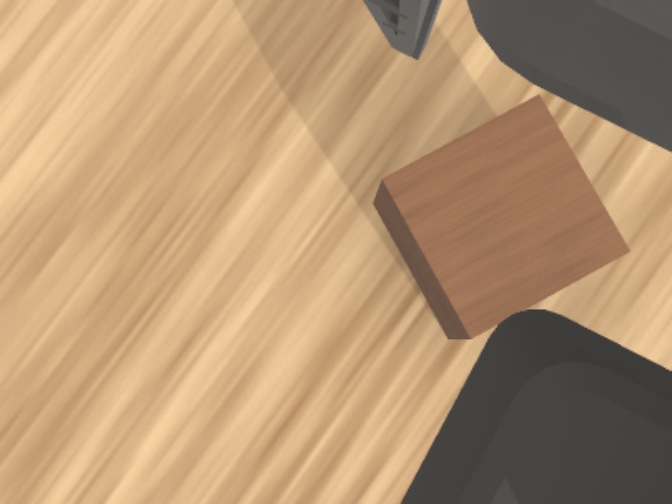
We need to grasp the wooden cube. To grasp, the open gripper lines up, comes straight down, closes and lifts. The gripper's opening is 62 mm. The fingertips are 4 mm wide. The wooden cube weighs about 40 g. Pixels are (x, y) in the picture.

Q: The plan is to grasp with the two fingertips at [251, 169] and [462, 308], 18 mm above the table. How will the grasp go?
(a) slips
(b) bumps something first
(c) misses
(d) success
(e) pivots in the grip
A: b
